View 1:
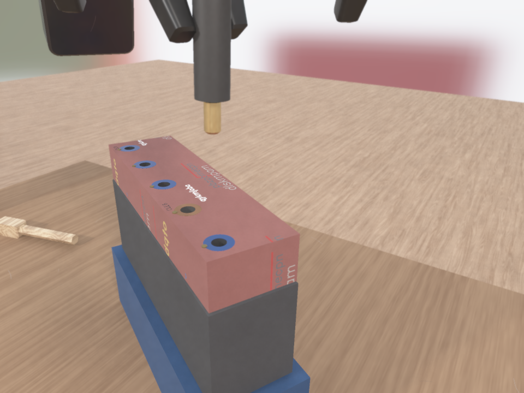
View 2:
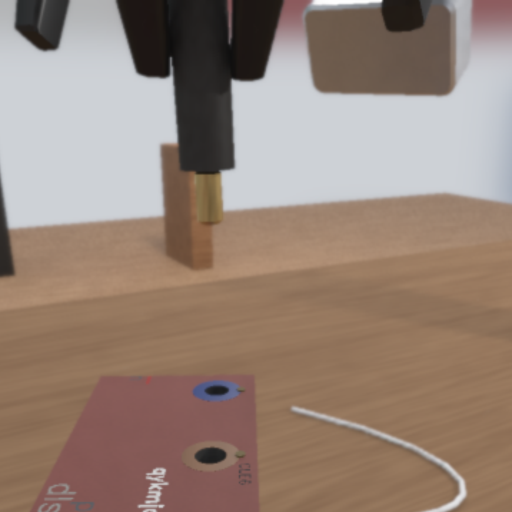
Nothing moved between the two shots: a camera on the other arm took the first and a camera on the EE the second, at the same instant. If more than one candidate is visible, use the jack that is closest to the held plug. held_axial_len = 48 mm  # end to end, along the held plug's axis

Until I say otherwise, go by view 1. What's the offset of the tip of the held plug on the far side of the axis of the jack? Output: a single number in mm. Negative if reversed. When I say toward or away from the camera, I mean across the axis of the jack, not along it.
2.6

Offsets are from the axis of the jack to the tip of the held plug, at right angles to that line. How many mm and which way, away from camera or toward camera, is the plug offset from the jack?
2.6 mm away from the camera.

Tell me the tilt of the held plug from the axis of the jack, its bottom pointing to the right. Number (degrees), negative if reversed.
-1

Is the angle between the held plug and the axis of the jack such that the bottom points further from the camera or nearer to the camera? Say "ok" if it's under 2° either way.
ok

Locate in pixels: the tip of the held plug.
[212, 132]

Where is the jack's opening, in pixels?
[219, 242]

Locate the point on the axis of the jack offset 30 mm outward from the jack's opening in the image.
[216, 164]

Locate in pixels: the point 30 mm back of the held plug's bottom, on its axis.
[211, 33]

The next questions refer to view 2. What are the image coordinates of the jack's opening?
[216, 390]

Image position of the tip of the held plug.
[210, 223]

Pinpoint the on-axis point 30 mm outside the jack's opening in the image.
[213, 266]

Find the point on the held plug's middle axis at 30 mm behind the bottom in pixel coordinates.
[201, 66]

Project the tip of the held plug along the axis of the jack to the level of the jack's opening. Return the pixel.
[216, 395]

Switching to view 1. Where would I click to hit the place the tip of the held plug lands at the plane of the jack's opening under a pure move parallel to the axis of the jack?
[215, 238]
